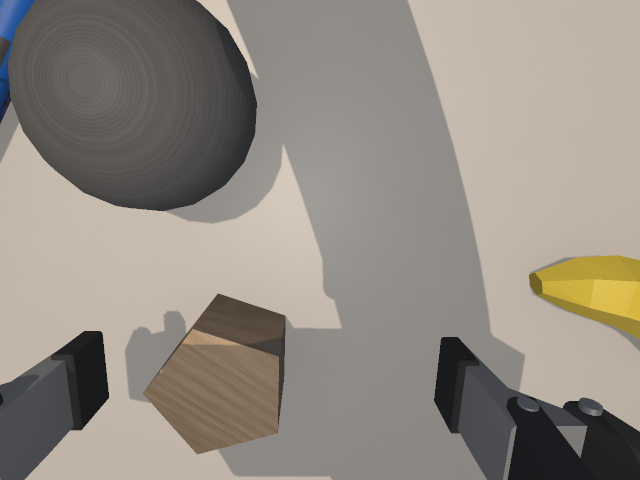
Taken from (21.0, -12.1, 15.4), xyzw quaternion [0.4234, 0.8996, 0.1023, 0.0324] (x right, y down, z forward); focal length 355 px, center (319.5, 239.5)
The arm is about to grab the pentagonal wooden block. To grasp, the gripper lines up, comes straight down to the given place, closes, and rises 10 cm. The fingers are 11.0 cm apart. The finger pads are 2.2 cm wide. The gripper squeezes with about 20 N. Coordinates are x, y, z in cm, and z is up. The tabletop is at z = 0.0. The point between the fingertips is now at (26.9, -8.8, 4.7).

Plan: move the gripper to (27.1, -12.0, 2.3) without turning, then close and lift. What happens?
A finger catches its edge, and pushes it aside.

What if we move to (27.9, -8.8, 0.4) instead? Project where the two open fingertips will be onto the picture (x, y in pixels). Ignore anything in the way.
(148, 327) and (389, 331)

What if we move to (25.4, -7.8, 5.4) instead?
(149, 359) and (500, 364)

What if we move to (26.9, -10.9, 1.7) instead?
(104, 294) and (375, 300)

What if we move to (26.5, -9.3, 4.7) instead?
(101, 347) and (435, 352)

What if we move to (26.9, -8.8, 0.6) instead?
(158, 313) and (405, 318)
